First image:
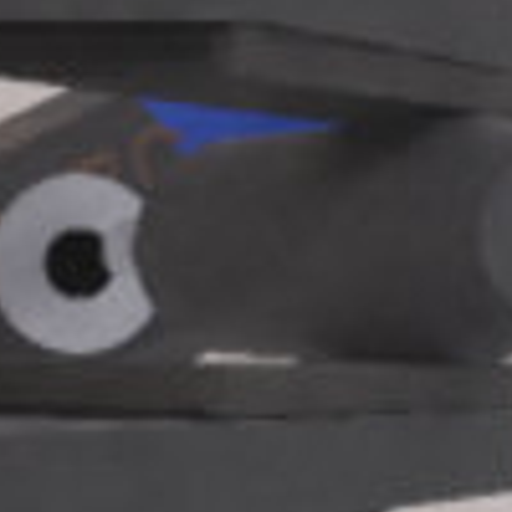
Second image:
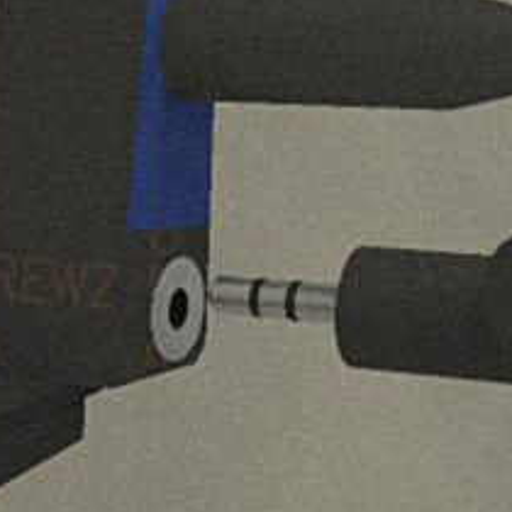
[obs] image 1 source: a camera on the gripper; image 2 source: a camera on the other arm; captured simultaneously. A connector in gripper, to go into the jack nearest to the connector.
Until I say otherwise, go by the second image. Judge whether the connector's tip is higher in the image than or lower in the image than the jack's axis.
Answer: Higher
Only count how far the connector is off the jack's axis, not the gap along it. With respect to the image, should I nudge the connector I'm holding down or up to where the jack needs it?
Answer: down
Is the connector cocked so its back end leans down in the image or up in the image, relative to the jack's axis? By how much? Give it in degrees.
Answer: 0°
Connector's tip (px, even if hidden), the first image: [133, 251]
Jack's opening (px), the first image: [79, 263]
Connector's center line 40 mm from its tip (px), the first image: [483, 238]
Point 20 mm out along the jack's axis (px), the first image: [230, 257]
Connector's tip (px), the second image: [215, 293]
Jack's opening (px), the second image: [178, 308]
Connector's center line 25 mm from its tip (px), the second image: [479, 317]
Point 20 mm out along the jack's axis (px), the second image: [383, 327]
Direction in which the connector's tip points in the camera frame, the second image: [-0.93, -0.02, 0.36]
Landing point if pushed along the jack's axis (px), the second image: [179, 290]
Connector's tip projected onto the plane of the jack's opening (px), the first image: [108, 252]
